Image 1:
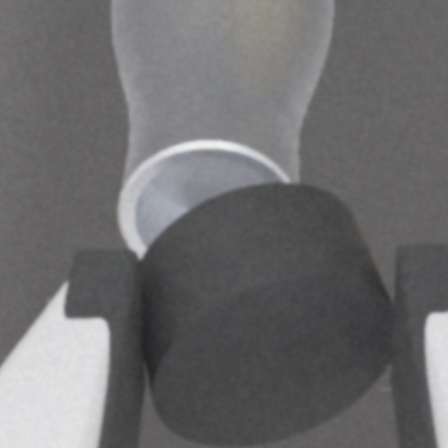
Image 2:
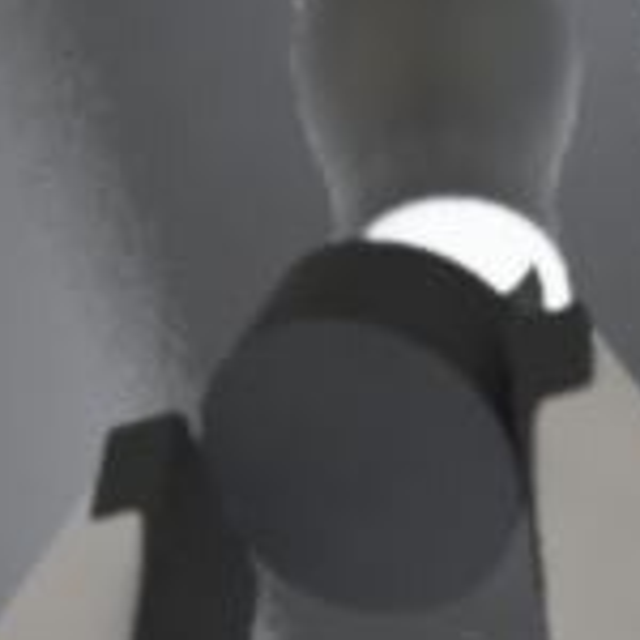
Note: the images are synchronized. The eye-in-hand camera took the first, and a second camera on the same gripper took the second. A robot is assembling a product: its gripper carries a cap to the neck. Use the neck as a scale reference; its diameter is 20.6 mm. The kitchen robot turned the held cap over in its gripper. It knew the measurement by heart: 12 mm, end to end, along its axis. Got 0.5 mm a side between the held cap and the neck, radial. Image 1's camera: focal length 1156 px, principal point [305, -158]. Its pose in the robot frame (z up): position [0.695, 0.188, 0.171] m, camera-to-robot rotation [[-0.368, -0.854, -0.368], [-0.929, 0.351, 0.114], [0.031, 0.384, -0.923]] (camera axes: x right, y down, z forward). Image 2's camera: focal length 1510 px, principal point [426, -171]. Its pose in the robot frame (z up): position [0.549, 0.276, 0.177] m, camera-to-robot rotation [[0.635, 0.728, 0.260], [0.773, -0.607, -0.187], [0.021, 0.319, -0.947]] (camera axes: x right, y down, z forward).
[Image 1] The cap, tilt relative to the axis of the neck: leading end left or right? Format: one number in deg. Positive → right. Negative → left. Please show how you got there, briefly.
Leading end at [248, 266]
10 mm back along its center line: [273, 346]
If it were straight, that would be at [247, 339]
The difference has a component of 26.4 px right
At about 10.05 px/mm, that's 26.4 / 10.05 = 2.6 mm
Its tail end leans asin(2.6 / 10) = 15° that way, so its leading end points left
Final answer: -15

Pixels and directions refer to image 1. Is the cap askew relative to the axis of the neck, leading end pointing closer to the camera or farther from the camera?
closer
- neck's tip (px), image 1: [209, 218]
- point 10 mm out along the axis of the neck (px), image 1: [204, 283]
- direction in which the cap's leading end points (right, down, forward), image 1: [-0.28, -0.50, 0.82]
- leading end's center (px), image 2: [400, 373]
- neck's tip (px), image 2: [451, 303]
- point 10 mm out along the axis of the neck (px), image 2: [455, 380]
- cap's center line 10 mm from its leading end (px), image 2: [363, 451]
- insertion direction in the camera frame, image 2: [-0.02, -0.32, 0.95]
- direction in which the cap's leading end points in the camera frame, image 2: [0.27, -0.25, 0.93]
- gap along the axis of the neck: 7.5 mm
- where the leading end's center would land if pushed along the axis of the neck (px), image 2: [400, 316]
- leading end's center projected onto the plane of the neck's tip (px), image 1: [249, 218]
